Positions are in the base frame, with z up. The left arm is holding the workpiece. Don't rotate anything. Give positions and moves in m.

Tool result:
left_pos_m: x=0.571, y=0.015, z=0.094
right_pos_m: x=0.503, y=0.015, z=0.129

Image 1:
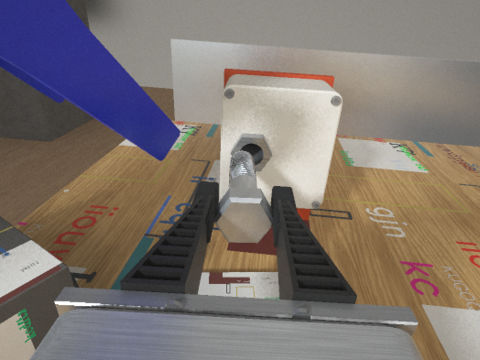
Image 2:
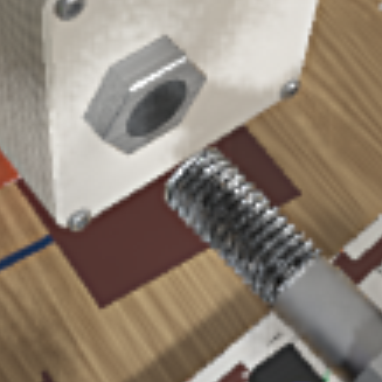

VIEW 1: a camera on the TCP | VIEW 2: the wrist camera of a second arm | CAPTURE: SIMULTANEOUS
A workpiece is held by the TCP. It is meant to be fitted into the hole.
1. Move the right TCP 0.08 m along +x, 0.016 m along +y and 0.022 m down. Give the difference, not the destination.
x=0.080, y=0.016, z=-0.022
